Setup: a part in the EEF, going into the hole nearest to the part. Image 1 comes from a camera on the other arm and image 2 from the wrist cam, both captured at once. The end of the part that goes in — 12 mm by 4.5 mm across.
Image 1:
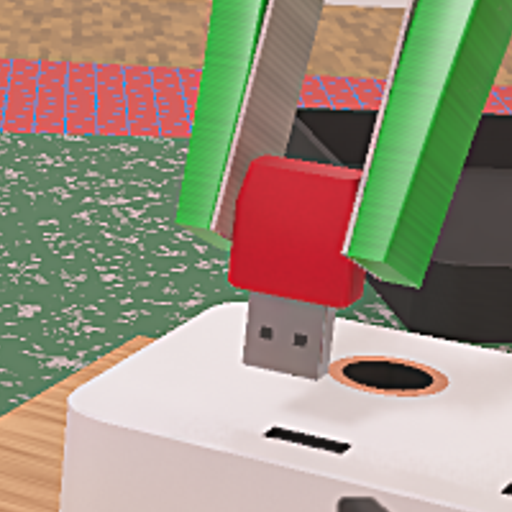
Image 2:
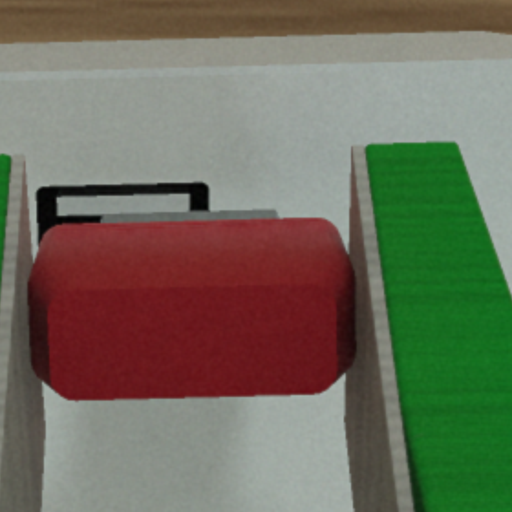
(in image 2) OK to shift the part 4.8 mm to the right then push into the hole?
Not yet. That move goes the wrong way. Shift the part 4.8 mm to the left. Then push it straight in.

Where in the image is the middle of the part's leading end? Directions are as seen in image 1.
(284, 369)

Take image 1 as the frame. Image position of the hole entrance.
(307, 440)

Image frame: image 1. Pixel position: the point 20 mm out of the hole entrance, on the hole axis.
(323, 312)

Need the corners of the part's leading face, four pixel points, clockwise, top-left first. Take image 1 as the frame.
(241, 364), (252, 356), (328, 373), (317, 381)

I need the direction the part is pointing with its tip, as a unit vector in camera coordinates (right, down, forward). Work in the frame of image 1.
[-0.03, 0.93, 0.37]

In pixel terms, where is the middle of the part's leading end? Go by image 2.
(190, 243)

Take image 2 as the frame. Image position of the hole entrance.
(123, 218)

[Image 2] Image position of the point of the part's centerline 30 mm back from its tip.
(192, 340)

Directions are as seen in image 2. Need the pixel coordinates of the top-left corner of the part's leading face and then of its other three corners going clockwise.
(101, 213), (277, 208), (278, 273), (103, 278)

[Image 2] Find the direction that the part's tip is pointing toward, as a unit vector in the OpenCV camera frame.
[0.01, -0.26, 0.96]

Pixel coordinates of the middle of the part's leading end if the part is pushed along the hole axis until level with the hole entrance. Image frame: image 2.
(189, 218)

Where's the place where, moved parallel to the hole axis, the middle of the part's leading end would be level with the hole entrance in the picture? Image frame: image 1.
(277, 432)
